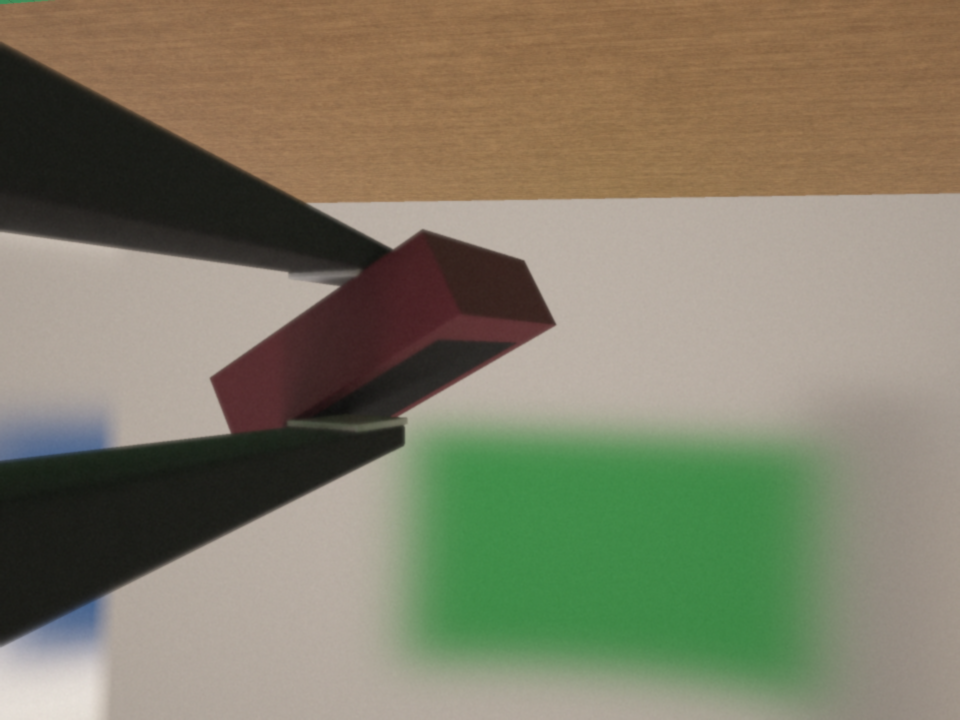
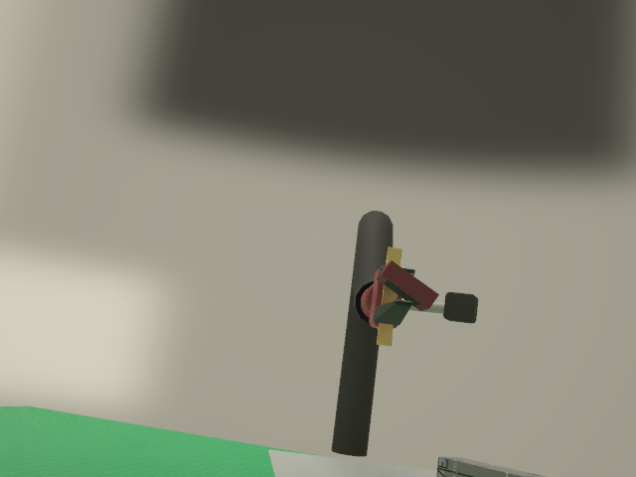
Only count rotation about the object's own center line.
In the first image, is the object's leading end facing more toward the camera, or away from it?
away

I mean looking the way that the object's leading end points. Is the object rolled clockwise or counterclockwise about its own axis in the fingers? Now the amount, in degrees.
counterclockwise, 28°
